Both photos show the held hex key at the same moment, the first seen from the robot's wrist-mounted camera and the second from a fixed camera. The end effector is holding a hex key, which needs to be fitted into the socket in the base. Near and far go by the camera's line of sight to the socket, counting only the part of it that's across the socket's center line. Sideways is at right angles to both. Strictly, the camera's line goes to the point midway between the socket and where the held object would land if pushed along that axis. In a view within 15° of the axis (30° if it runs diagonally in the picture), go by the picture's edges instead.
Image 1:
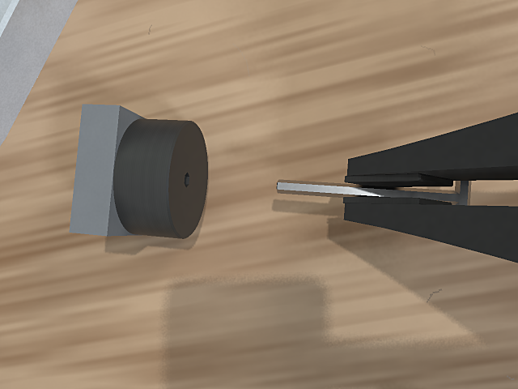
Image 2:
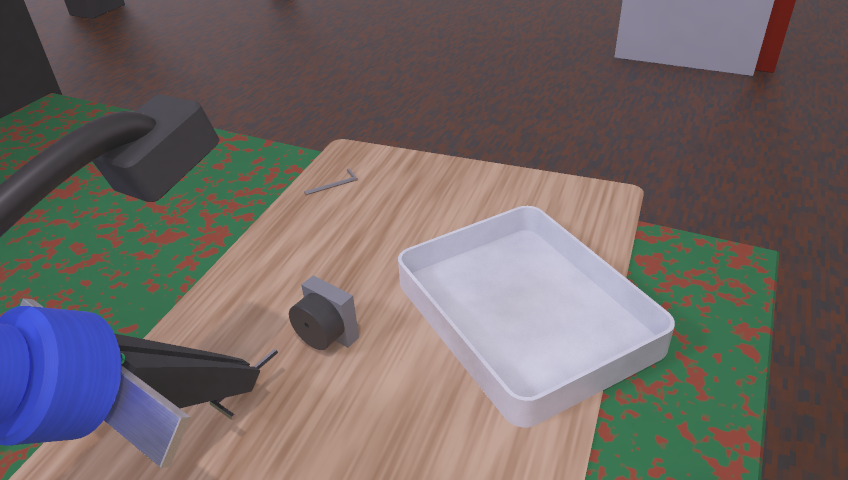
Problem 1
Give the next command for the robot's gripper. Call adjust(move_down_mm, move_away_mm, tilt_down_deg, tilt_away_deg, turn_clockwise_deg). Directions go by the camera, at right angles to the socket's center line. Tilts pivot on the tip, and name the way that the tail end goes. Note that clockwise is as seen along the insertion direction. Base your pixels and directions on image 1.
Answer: adjust(-0.1, 0.0, 0, 0, 0)
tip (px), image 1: (277, 186)
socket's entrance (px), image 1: (186, 179)
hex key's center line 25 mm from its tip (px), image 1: (369, 192)
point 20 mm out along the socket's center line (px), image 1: (253, 184)
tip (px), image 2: (276, 351)
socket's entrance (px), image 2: (306, 325)
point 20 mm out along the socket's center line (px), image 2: (284, 344)
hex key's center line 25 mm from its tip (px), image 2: (245, 377)
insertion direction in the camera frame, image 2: [0.59, -0.51, 0.62]
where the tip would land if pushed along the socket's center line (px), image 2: (306, 325)
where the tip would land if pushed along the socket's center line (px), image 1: (186, 180)
